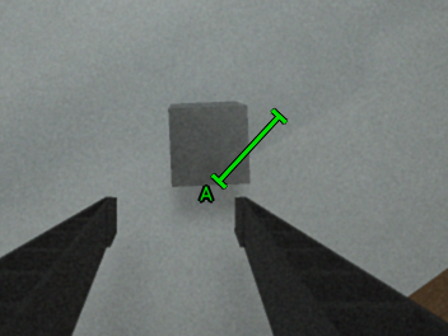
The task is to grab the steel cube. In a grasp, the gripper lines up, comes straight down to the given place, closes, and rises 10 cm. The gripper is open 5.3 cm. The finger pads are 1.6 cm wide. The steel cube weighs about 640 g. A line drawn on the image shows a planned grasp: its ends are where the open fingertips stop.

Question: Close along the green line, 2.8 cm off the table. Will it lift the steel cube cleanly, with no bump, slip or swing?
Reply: No.
